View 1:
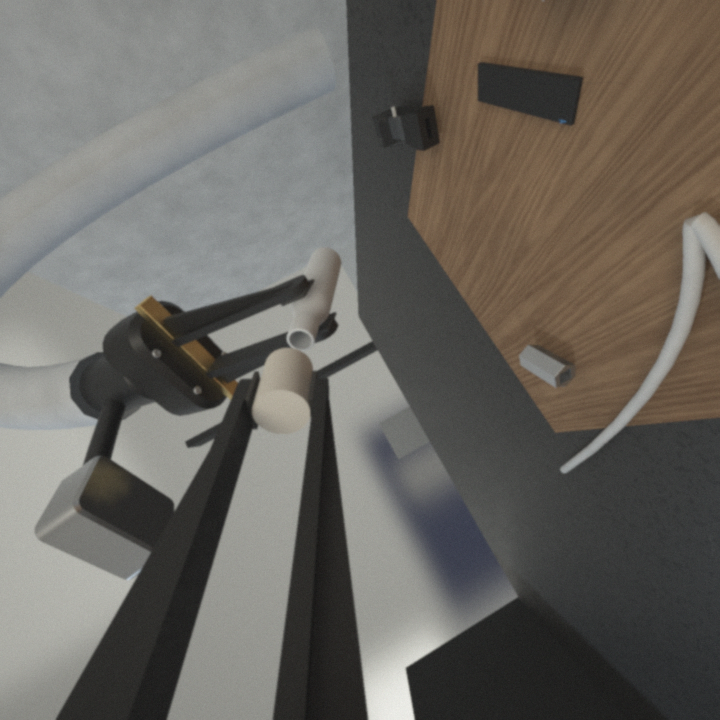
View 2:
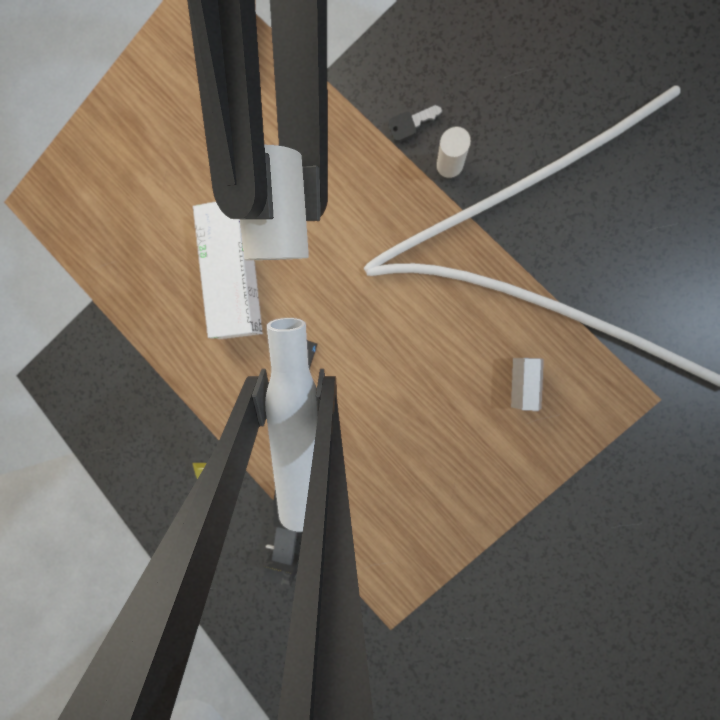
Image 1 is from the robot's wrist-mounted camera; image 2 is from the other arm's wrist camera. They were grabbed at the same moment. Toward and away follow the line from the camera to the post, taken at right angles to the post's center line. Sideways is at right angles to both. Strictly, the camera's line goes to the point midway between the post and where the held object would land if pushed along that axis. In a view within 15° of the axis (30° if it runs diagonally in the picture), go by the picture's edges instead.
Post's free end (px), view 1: [300, 340]
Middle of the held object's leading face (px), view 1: [289, 368]
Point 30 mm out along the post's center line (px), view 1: [286, 384]
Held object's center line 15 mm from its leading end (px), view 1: [285, 389]
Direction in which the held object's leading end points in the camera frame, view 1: [-0.08, -0.52, 0.85]
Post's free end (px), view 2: [286, 324]
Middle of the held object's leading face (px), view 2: [277, 259]
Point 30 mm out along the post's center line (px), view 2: [278, 229]
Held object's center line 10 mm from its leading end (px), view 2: [274, 225]
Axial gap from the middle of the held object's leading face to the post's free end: 21 mm
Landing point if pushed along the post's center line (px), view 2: [283, 323]
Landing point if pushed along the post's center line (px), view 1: [299, 338]

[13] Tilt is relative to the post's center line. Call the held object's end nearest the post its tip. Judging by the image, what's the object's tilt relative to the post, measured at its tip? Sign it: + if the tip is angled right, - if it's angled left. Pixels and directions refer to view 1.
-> -5°

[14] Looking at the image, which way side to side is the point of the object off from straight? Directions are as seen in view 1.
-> Left

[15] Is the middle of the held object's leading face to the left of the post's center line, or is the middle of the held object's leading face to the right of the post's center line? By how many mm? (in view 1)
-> Left, 1 mm

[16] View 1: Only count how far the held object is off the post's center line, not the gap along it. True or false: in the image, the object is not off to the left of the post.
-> False

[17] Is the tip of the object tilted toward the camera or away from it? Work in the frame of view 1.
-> away

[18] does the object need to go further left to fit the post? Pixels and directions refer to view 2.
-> no

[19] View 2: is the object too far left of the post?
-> yes
